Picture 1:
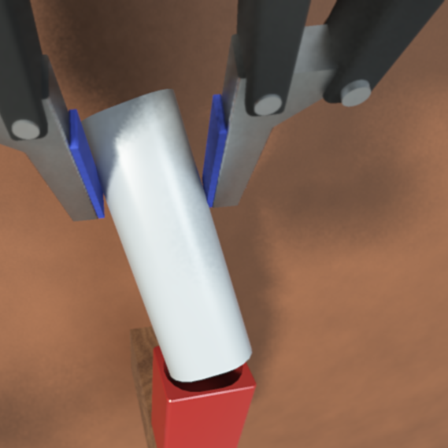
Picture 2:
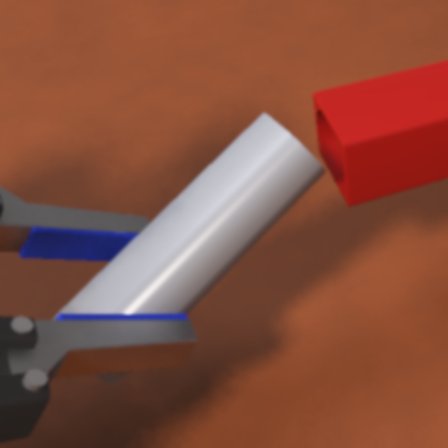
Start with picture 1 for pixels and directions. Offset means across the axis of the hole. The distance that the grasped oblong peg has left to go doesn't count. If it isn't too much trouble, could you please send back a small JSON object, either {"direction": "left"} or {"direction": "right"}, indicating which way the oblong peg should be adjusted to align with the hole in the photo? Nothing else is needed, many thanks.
{"direction": "left"}
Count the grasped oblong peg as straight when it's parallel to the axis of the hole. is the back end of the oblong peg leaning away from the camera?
yes
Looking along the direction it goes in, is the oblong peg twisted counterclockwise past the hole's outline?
No.
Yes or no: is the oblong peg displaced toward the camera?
Yes
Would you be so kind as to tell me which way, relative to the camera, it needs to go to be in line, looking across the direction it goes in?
Away from the camera
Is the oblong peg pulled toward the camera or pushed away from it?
pulled
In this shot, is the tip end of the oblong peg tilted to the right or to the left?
It's tilted to the right.
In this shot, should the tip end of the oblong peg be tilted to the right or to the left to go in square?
It should be tilted to the left.
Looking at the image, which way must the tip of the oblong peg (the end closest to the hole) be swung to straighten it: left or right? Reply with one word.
left
